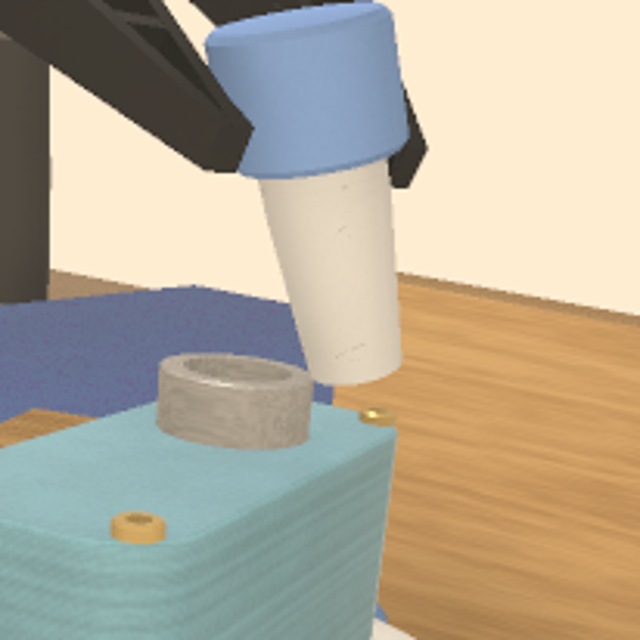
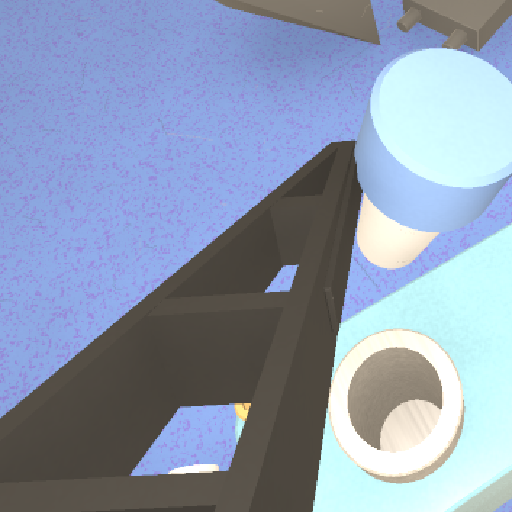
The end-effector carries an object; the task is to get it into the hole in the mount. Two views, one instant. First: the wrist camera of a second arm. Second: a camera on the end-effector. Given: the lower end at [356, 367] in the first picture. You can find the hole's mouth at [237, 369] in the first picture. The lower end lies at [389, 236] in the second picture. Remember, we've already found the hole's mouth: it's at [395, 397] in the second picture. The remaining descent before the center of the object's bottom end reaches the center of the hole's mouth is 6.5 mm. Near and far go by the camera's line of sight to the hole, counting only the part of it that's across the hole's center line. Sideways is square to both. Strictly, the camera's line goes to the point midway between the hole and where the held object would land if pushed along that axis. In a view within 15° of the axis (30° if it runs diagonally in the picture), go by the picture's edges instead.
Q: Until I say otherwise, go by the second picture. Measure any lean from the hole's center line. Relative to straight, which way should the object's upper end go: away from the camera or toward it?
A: Its upper end should go away from the camera.
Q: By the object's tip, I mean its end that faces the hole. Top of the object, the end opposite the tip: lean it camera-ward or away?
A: Away
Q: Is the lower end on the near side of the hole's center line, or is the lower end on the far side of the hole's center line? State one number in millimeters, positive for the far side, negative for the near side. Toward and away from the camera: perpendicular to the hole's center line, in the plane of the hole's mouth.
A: 26.6
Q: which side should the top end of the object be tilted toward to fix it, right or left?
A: left
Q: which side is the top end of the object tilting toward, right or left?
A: right
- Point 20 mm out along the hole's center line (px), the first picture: [248, 240]
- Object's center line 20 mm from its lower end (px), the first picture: [332, 227]
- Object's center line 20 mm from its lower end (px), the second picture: [412, 191]
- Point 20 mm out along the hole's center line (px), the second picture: [380, 368]
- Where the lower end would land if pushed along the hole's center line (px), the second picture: [393, 250]
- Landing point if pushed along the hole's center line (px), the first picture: [351, 411]
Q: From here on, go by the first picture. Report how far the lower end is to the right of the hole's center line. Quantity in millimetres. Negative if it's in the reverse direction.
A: 17.5
